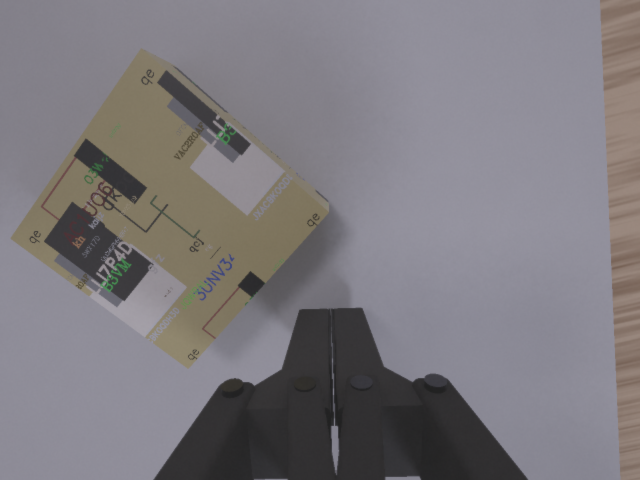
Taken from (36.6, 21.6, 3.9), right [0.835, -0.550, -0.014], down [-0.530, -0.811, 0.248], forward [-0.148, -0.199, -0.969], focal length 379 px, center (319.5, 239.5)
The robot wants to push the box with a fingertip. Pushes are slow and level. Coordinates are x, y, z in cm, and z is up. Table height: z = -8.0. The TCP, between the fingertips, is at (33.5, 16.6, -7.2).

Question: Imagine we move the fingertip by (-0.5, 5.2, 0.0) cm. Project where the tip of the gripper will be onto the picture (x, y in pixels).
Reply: (221, 209)

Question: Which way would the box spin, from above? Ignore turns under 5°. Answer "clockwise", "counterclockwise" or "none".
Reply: counterclockwise

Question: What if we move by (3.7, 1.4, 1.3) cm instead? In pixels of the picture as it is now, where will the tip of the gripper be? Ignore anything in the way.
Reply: (420, 247)

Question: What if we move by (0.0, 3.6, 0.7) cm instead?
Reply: (262, 247)

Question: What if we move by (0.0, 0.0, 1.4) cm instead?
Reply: (332, 357)
